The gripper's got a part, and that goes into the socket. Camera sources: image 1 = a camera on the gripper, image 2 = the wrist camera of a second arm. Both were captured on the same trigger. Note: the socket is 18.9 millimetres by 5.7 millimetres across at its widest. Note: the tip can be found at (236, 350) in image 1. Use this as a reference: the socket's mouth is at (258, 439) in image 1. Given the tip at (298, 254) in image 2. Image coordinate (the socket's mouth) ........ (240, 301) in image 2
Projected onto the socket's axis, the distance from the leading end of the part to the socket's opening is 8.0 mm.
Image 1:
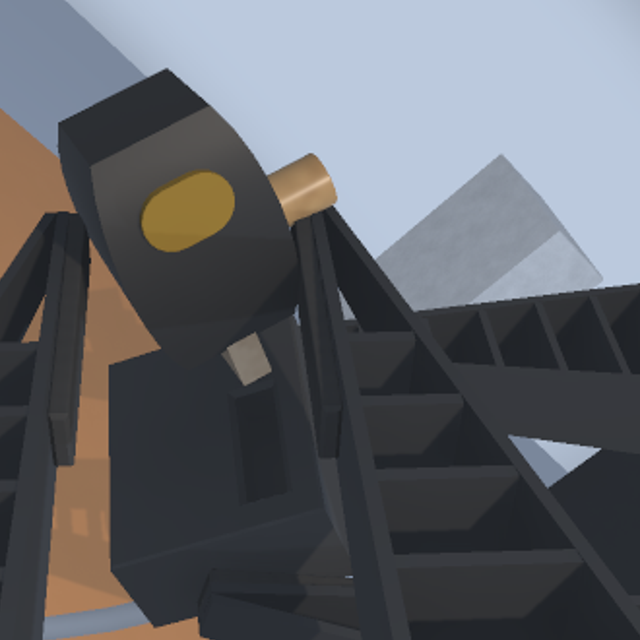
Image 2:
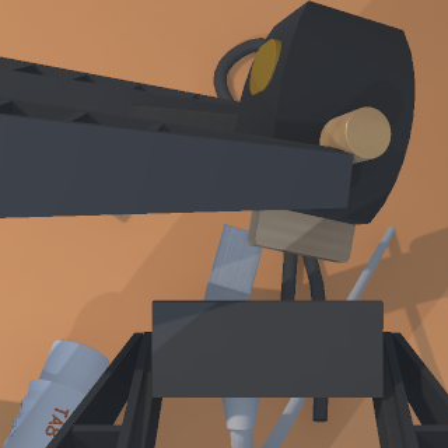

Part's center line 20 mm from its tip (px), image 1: (184, 234)
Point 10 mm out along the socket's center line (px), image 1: (234, 394)
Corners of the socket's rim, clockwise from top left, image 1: (233, 394), (270, 383), (285, 488), (245, 499)
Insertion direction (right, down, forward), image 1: [0.35, 0.67, 0.66]
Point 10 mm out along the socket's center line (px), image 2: (240, 242)
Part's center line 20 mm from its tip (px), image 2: (318, 136)
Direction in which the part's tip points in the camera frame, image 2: [-0.17, 0.98, 0.07]
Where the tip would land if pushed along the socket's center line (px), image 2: (297, 300)
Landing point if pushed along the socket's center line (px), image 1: (254, 386)

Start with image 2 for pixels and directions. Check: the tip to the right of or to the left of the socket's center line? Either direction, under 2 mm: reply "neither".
Right

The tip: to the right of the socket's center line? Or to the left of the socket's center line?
Right

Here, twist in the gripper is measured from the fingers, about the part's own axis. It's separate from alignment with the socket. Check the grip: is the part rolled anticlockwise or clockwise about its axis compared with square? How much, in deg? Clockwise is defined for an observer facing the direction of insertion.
Anticlockwise, 19 degrees

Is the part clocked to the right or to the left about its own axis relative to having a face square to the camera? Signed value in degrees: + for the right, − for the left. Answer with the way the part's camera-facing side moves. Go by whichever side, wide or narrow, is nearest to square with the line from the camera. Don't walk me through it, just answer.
21

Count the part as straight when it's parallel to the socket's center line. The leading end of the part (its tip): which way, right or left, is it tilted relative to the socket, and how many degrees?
Left, 10°

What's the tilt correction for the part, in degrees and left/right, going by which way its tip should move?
10° right

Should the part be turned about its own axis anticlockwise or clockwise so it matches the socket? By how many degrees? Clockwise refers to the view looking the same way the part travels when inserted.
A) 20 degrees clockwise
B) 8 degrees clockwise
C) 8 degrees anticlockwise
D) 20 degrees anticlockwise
A
